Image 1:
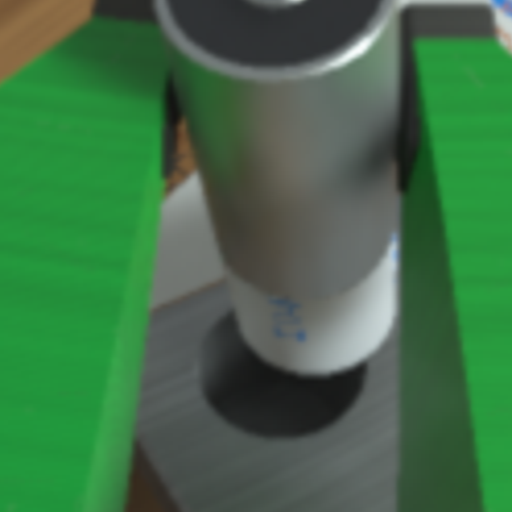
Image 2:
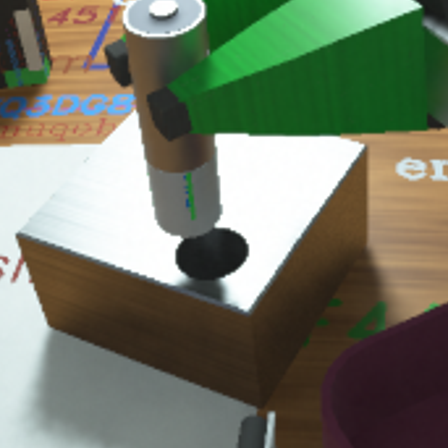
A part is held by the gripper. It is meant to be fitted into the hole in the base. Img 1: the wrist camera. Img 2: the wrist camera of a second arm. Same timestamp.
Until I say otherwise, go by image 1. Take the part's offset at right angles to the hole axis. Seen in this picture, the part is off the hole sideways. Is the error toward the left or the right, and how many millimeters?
Toward the right, 3 mm

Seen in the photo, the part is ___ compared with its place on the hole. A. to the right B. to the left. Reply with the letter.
A

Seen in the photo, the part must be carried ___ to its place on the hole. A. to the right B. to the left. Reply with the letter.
B

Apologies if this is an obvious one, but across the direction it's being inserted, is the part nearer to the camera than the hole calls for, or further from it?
further

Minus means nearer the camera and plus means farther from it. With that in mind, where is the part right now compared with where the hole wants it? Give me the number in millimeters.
+4 mm

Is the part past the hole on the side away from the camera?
Yes

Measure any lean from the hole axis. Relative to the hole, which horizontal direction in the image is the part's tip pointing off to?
Right
